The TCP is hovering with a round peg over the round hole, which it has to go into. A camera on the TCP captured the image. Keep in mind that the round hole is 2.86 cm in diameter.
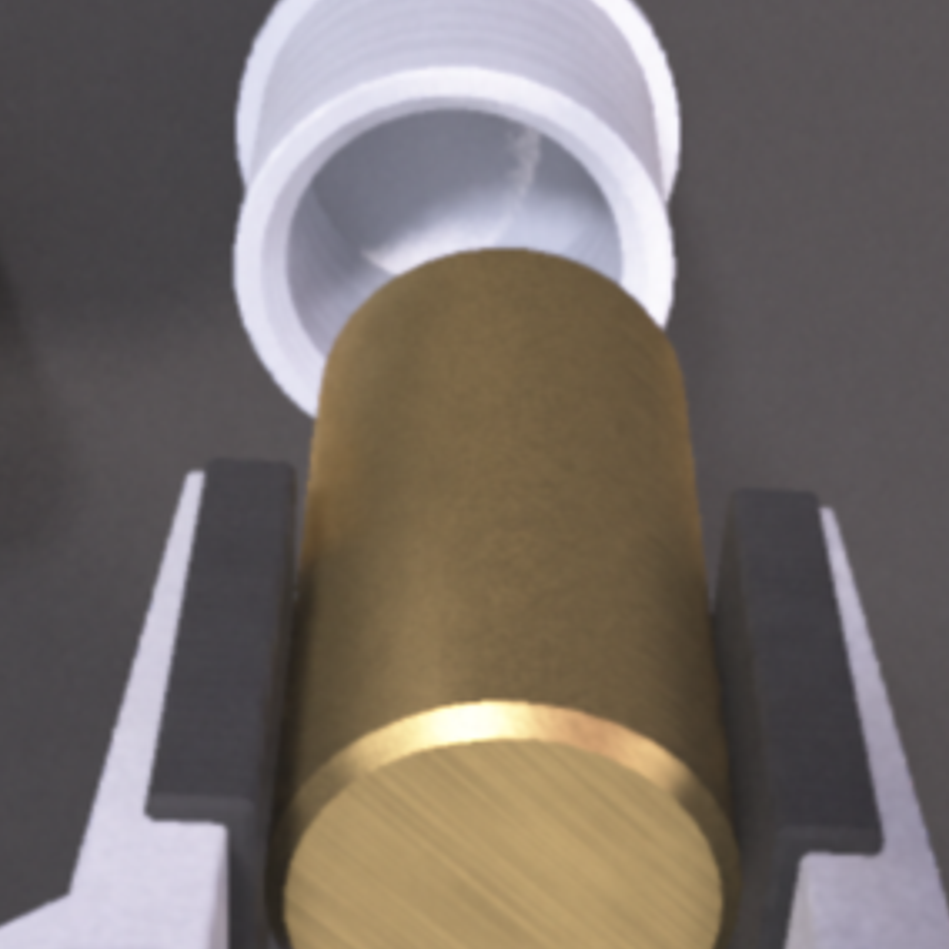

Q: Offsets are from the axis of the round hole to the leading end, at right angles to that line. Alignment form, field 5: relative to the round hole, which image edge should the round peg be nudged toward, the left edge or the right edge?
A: Left edge

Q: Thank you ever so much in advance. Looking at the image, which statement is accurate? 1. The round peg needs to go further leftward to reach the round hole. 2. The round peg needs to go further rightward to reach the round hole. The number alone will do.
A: 1

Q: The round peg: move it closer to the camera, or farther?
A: Farther

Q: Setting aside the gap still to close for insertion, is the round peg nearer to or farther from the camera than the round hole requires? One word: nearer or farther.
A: nearer
